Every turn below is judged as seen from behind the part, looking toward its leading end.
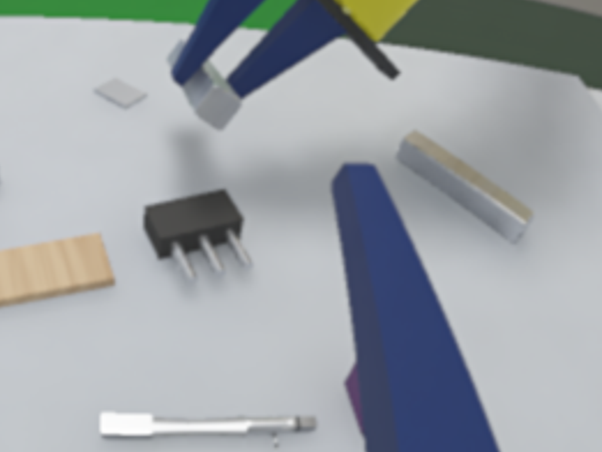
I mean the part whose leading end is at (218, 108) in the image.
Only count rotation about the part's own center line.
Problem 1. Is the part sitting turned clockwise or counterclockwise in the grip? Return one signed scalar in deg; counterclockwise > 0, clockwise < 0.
-6
